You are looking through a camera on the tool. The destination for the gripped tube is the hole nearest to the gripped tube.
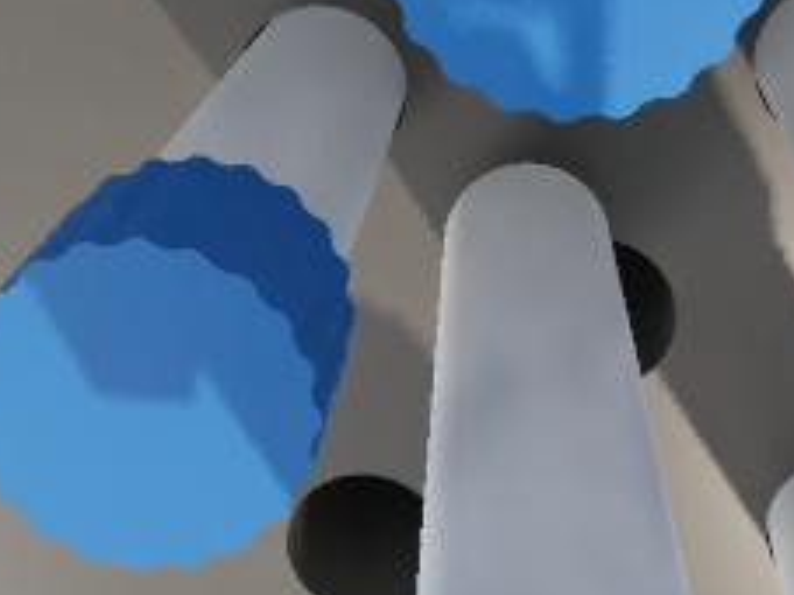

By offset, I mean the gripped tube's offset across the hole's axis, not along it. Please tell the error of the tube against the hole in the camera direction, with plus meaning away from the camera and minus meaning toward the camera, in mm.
-11 mm
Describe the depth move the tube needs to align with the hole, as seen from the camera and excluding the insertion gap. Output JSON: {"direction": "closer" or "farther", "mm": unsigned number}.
{"direction": "farther", "mm": 11}
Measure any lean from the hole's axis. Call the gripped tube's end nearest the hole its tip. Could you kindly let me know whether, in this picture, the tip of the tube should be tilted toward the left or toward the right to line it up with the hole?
The tip should be tilted toward the right.
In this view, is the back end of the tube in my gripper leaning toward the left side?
No
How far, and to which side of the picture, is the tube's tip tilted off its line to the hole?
3° to the left
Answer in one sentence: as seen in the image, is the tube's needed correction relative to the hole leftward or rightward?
Its needed correction is rightward.
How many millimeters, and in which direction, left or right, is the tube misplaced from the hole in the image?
8 mm, left
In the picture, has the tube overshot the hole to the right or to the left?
It has overshot to the left.
